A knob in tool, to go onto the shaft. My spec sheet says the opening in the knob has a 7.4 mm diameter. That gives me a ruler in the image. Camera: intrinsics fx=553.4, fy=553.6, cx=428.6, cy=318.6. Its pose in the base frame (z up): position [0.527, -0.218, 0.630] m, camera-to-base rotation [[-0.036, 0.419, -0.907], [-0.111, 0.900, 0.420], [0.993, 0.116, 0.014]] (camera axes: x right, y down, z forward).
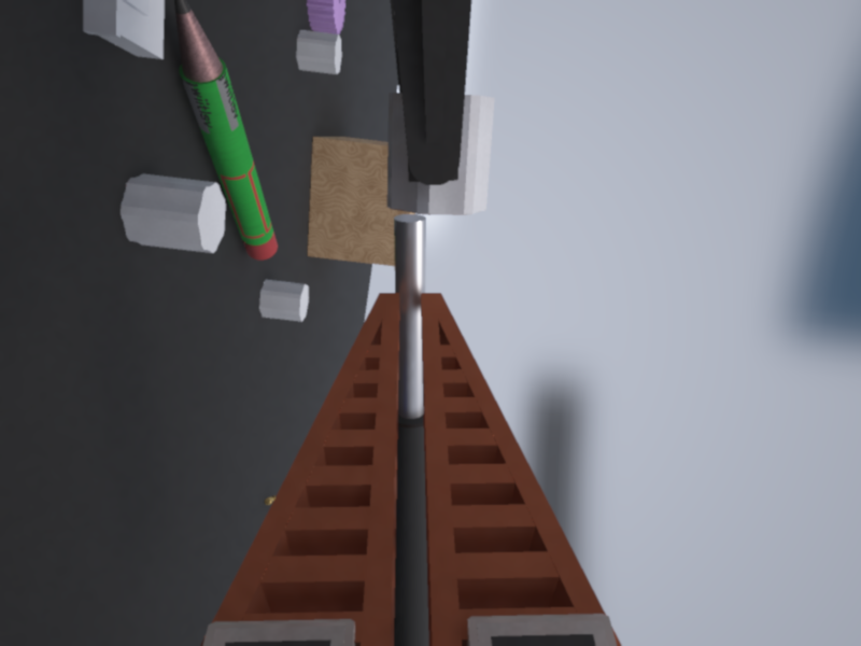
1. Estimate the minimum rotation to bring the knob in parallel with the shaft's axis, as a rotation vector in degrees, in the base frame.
[1, 0, 5]
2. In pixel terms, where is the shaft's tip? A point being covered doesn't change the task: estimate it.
(410, 218)
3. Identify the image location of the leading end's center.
(435, 207)
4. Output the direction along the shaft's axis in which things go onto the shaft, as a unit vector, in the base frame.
[0.00, 0.99, 0.10]
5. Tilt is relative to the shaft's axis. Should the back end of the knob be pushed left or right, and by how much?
Left, 2°
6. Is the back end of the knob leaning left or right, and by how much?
Right, 2°
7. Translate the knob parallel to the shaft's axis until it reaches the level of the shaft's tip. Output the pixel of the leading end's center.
(435, 218)
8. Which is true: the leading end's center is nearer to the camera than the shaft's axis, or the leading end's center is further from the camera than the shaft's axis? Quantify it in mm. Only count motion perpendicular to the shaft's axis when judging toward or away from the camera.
0.1 mm further
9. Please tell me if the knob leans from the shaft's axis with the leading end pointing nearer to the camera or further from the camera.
Nearer
